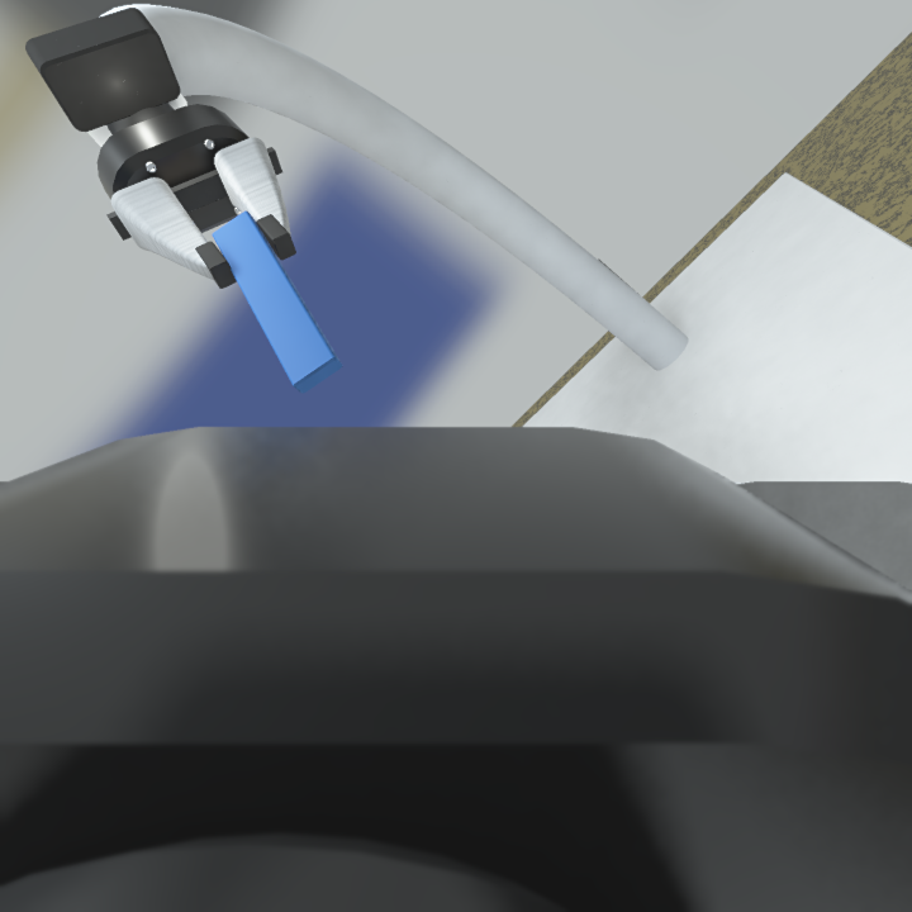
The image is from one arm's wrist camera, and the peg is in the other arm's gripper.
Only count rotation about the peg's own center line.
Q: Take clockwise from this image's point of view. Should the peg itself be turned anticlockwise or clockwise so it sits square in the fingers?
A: Clockwise
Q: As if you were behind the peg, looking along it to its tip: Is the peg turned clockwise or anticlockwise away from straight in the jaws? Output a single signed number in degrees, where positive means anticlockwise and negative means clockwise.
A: -16
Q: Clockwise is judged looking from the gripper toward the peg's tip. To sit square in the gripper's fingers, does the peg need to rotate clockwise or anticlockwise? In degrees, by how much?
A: 16 deg anticlockwise
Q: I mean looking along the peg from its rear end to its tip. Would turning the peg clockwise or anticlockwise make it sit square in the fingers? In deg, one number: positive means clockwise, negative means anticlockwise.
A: -16
